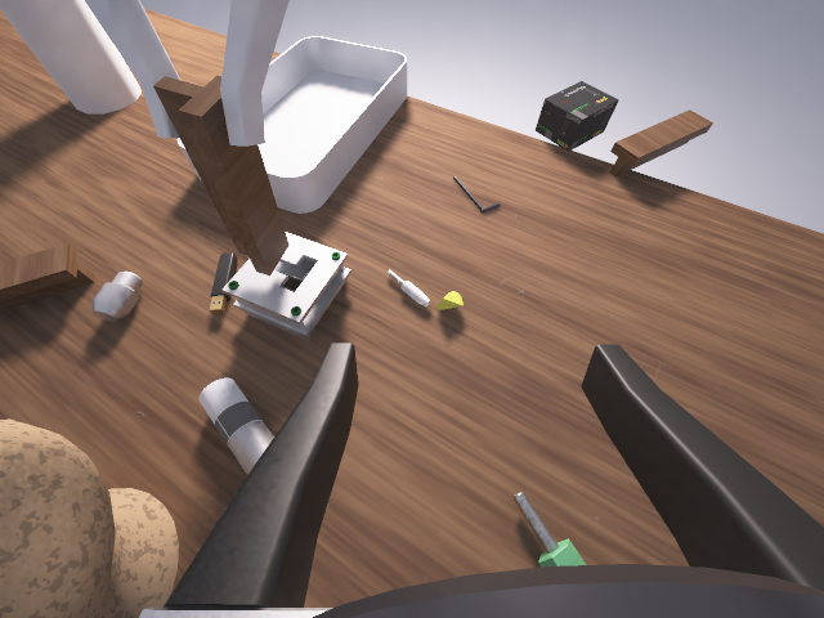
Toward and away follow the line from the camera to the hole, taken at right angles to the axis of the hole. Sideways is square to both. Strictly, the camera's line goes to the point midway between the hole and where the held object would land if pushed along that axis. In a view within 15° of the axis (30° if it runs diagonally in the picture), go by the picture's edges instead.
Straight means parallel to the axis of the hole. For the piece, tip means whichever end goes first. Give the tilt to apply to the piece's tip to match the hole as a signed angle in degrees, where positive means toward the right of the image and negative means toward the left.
+3°
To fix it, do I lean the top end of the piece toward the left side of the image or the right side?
Left side
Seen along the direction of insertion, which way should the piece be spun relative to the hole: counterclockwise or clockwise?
It should be spun clockwise.
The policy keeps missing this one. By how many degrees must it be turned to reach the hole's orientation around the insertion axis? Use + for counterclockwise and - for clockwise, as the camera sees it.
-8°
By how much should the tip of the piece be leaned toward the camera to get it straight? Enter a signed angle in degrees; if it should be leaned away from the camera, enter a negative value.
5°
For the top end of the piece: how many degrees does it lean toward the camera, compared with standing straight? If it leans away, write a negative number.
+5°
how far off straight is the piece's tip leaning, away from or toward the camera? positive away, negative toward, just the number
+5°
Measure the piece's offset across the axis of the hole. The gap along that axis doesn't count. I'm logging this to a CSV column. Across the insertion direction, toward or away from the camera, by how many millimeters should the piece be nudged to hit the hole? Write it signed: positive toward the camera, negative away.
8.5
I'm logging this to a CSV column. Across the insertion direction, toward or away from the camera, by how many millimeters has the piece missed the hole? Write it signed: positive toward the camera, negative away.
-8.5
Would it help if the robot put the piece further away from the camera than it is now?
No
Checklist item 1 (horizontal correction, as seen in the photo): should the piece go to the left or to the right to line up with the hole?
Right
